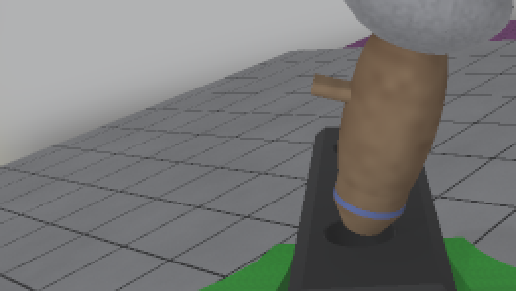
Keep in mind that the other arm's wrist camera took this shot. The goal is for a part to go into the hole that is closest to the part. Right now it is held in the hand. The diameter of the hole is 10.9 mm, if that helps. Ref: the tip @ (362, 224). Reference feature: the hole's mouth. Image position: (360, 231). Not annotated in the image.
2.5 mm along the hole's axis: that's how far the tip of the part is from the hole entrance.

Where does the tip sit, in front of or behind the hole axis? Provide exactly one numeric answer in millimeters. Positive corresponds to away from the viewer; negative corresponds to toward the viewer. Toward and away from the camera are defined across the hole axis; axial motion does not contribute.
-3.0
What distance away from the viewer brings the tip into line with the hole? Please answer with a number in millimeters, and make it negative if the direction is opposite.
3.0
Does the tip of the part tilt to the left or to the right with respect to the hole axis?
Left
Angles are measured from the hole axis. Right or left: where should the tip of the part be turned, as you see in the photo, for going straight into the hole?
right
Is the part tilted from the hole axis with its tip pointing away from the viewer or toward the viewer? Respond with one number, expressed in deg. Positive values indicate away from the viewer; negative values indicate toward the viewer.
8
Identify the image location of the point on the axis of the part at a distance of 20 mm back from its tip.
(395, 101)
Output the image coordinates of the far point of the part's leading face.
(362, 213)
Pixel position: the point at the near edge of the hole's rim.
(360, 246)
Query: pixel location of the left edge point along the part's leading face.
(342, 220)
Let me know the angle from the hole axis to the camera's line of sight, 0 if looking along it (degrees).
66
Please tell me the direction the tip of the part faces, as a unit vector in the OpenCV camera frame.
[-0.26, 0.86, 0.45]
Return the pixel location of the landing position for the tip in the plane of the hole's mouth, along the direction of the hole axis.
(363, 239)
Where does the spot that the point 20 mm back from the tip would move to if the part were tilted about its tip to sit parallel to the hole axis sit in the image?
(357, 91)
